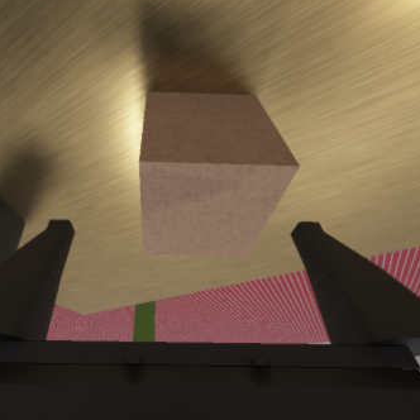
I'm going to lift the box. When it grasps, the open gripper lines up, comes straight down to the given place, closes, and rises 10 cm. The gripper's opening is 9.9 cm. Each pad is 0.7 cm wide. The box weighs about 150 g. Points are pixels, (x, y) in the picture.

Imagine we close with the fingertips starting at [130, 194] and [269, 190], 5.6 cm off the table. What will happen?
It's held firmly, and lifts cleanly.
